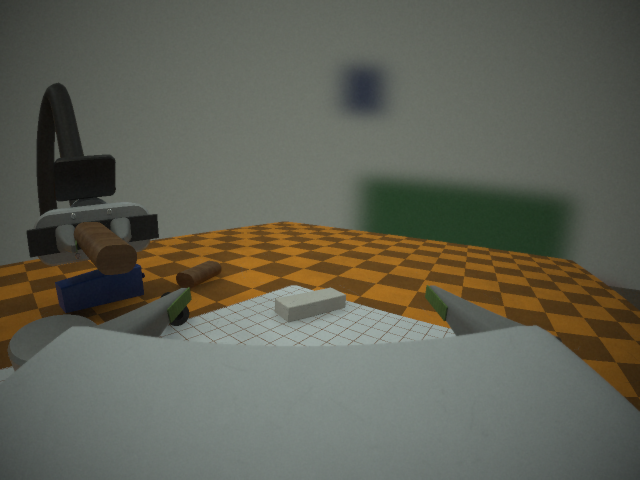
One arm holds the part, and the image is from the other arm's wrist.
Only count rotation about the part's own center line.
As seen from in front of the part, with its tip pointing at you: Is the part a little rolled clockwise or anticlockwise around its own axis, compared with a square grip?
clockwise
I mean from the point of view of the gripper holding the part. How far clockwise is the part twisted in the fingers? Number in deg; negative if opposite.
-9
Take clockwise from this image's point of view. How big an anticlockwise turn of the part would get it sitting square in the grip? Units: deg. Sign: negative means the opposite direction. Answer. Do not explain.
9
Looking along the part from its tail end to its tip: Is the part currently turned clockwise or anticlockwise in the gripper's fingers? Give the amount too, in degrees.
anticlockwise, 9 degrees
